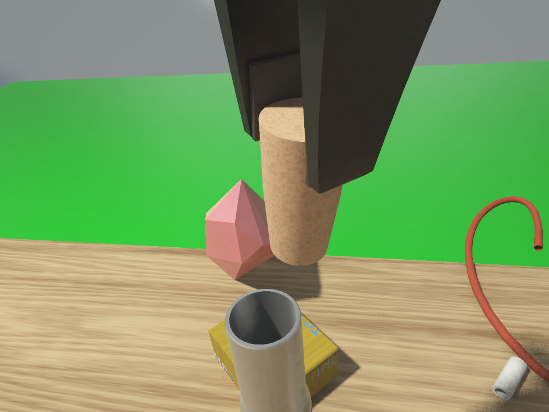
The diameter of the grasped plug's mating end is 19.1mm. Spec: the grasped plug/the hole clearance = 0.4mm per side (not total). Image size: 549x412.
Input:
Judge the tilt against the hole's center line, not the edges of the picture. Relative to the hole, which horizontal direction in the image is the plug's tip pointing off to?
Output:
Left
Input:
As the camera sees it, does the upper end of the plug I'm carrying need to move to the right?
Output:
No
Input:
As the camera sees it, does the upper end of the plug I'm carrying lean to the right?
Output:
Yes
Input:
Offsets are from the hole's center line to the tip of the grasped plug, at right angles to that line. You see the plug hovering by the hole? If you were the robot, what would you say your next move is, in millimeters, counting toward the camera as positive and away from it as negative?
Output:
+6 mm
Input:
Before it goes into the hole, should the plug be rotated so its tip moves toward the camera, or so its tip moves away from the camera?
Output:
It should be rotated so its tip moves toward the camera.
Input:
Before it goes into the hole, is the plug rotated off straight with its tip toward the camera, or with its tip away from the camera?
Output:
It's rotated with its tip away from the camera.
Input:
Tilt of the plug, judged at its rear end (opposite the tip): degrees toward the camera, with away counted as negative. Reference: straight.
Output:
7°
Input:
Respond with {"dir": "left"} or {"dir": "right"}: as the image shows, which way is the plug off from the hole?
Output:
{"dir": "right"}
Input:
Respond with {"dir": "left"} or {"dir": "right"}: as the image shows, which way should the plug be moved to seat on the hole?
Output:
{"dir": "left"}
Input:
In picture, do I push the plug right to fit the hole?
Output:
No
